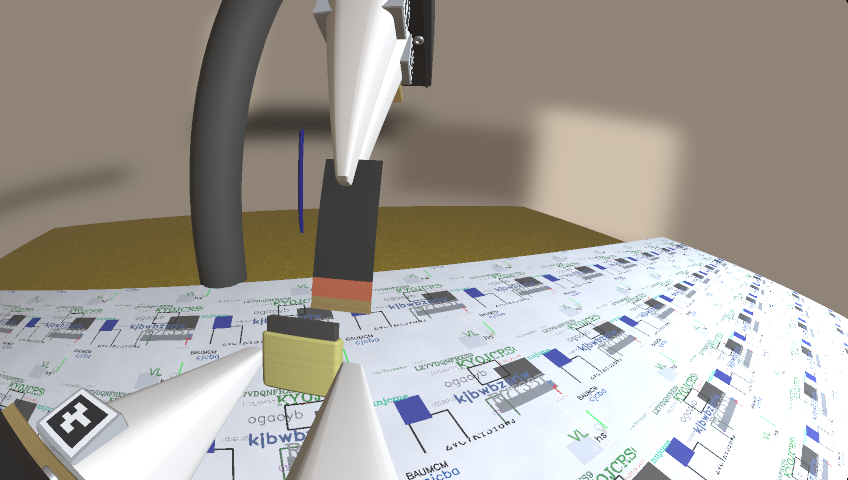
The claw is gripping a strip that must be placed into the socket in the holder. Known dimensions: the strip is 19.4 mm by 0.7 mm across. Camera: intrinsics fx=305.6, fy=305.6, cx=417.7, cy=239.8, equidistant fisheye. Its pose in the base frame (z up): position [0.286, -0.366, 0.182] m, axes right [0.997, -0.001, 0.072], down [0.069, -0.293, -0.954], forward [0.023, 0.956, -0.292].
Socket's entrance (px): (302, 319)
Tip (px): (340, 311)
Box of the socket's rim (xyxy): [273, 315, 333, 324]
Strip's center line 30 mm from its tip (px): (347, 216)
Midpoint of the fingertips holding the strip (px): (346, 186)
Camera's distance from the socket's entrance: 10.0 cm
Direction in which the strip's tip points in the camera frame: [-0.07, 0.99, -0.10]
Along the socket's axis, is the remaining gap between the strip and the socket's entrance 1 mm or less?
No
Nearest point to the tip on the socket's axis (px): (303, 307)
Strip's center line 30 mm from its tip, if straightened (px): (347, 216)
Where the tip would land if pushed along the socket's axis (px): (339, 323)
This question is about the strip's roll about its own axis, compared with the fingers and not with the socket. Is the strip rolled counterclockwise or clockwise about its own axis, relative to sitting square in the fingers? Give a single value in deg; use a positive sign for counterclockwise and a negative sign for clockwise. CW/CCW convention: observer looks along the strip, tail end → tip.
3
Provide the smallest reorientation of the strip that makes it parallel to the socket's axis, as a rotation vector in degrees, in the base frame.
[0, 0, 0]
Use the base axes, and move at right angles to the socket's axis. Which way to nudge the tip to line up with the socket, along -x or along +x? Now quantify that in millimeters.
-x, 12 mm
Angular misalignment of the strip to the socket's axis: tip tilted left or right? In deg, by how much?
0°
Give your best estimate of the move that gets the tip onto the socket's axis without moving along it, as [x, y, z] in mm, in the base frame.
[-12.0, -1.2, 0.5]
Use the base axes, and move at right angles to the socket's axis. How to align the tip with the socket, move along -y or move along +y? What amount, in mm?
-y, 1 mm
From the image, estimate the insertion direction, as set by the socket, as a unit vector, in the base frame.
[0.00, -0.39, -0.92]
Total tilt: 0°
